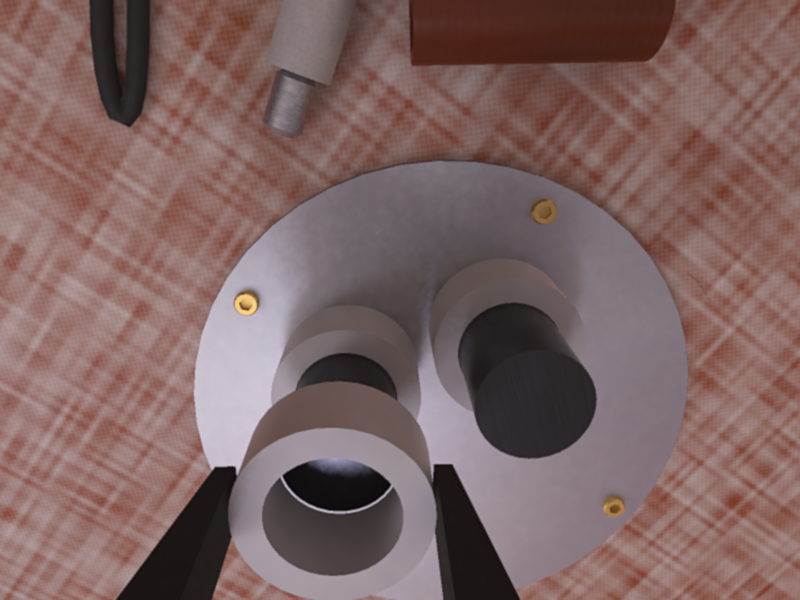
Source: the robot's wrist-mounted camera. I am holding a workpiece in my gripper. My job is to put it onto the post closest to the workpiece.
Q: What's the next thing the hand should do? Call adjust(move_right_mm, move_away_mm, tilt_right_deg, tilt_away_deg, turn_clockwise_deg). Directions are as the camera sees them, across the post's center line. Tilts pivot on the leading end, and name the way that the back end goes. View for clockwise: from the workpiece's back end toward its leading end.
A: adjust(0.0, 0.2, 0, 1, 0)
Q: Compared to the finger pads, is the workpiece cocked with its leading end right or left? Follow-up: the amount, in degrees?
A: 0°
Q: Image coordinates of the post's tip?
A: [338, 462]
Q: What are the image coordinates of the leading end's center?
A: [339, 462]
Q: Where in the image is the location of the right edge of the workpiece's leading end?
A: [427, 470]
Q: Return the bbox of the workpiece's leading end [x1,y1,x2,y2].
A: [248, 381, 428, 536]
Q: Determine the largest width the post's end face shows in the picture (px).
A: 120 px
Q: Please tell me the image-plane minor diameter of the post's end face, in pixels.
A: 102 px
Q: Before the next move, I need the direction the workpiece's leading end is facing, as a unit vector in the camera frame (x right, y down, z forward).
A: [-0.03, -0.32, 0.95]
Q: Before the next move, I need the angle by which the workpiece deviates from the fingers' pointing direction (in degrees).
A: 0°
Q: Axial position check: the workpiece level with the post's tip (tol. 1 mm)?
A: yes
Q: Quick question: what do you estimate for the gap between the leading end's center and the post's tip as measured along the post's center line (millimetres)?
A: 0.4 mm
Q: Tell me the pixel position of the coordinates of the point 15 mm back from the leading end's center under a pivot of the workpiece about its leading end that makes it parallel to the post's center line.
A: [333, 509]
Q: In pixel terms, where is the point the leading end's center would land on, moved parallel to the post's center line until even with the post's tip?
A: [339, 461]
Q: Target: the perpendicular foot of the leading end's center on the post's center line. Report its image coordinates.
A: [338, 463]
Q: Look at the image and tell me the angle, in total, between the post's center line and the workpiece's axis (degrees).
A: 1°
